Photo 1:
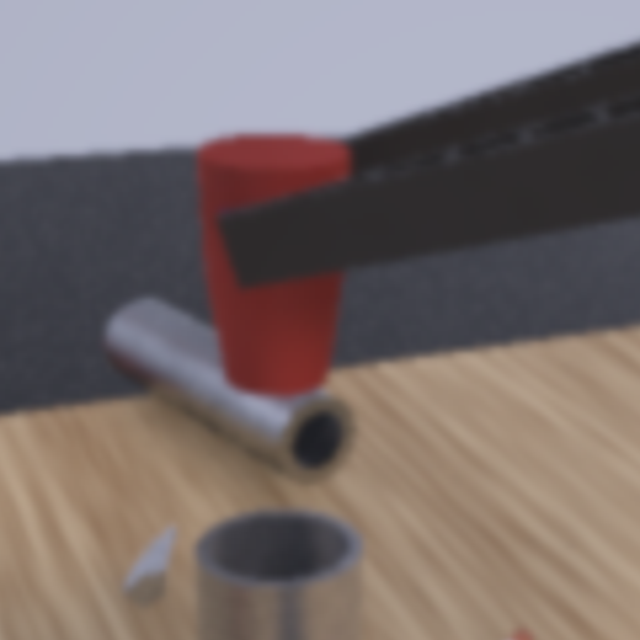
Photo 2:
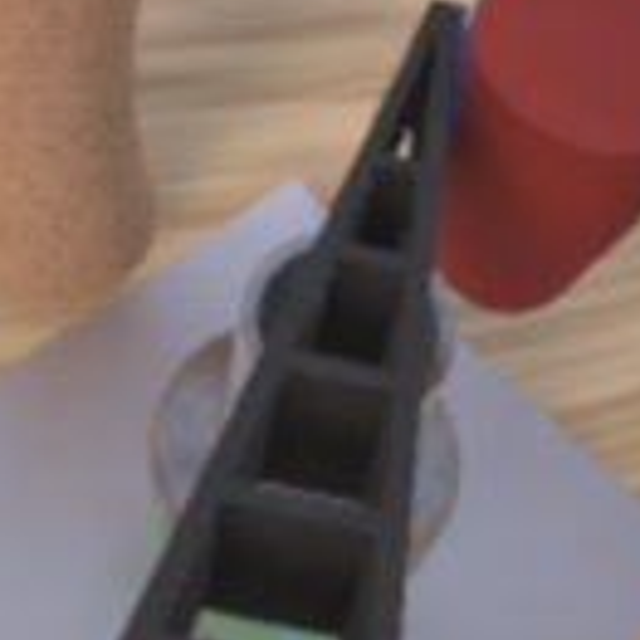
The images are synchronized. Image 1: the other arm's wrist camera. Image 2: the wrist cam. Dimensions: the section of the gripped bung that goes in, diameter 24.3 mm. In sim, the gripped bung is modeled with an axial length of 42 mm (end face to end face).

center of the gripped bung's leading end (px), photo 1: [277, 377]
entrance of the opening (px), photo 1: [279, 546]
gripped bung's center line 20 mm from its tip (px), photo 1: [275, 272]
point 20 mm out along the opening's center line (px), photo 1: [277, 443]
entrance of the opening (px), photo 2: [349, 322]
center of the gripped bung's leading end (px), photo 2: [503, 247]
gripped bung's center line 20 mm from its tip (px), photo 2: [545, 162]
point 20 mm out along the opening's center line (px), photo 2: [370, 256]
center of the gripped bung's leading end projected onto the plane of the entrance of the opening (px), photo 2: [460, 333]
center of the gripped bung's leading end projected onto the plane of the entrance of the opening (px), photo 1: [279, 507]
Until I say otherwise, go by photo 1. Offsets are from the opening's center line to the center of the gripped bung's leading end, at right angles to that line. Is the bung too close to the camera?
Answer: No.
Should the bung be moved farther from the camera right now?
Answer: No
